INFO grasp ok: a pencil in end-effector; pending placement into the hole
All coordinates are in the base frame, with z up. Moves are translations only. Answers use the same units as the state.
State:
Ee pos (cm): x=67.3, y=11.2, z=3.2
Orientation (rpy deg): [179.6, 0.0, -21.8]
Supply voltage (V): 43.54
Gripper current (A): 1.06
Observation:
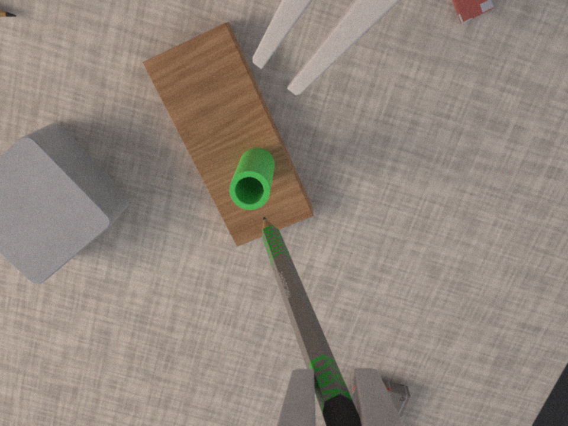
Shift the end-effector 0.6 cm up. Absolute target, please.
x=67.3, y=11.2, z=3.8
